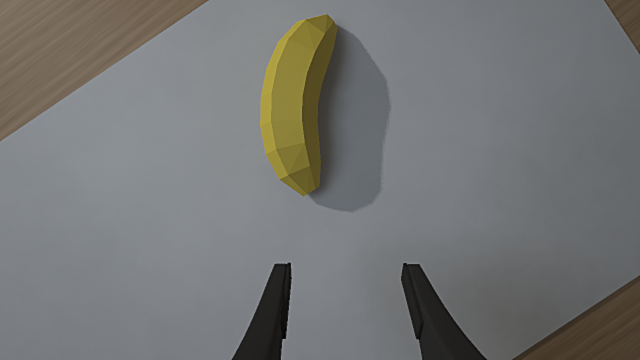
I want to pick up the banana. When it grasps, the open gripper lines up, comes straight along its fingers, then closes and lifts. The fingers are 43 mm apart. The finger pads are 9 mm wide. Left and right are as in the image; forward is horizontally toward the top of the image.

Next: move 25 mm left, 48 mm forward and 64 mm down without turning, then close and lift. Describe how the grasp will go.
It's held firmly, and lifts cleanly.
